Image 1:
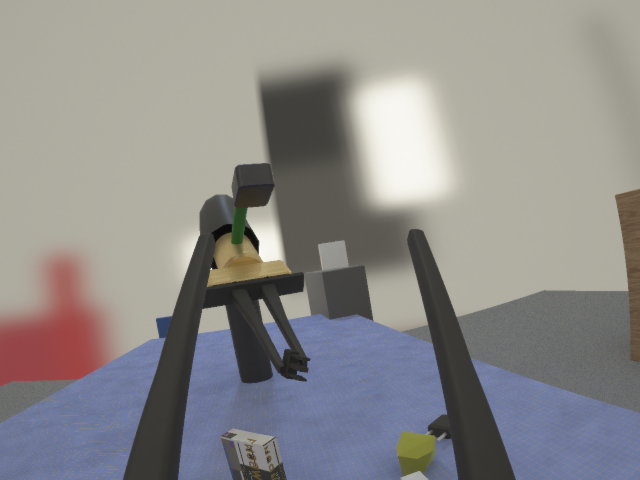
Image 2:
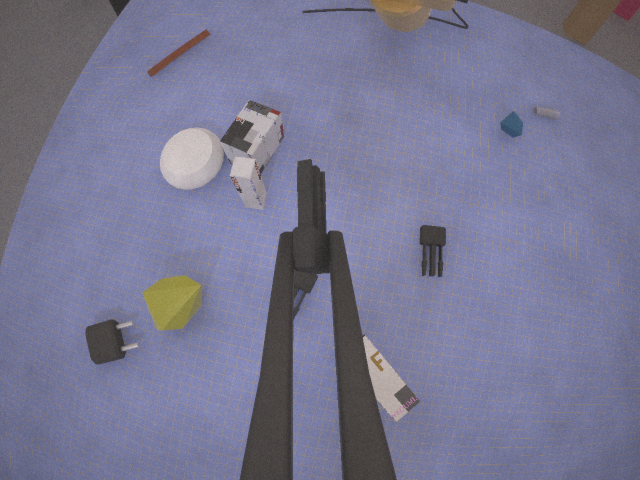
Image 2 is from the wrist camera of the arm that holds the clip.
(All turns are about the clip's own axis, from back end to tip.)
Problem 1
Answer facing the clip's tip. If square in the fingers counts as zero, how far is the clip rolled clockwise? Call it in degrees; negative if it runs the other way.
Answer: +21.7
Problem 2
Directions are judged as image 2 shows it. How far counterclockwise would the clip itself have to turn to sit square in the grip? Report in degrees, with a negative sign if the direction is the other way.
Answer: -21.7
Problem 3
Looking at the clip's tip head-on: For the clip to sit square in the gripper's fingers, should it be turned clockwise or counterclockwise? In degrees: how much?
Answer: 21.7 degrees counterclockwise
